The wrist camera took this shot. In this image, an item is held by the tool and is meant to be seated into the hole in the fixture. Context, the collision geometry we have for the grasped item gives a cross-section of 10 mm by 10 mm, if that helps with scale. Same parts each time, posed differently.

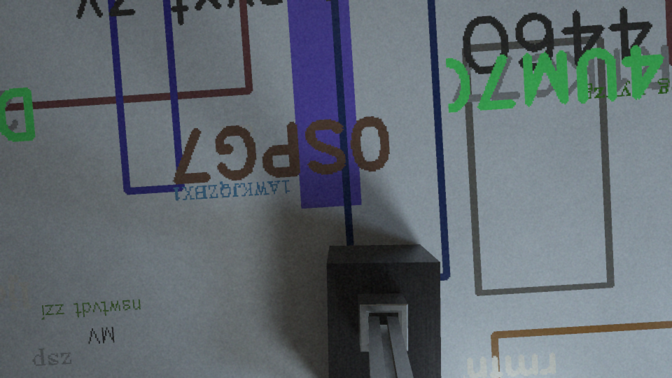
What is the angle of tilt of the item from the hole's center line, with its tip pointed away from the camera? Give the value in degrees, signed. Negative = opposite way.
1
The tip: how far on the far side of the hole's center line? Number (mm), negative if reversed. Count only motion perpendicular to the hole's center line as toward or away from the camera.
-2.2
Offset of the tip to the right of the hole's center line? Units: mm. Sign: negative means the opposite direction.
-0.6
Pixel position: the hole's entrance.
[384, 328]

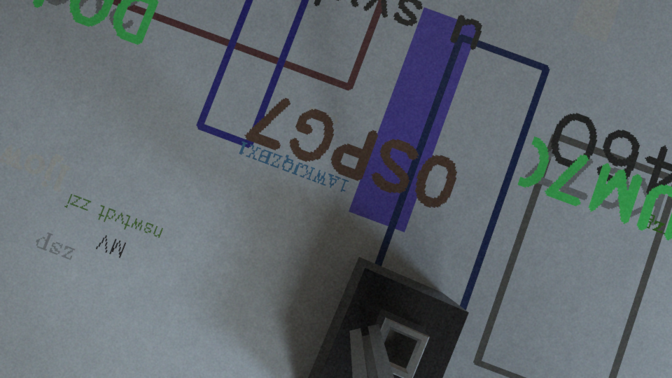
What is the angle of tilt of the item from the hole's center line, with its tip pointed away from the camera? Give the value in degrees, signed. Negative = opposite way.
-2
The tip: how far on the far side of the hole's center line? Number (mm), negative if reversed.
-8.7
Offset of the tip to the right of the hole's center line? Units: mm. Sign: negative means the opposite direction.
-9.2
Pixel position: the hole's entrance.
[398, 349]
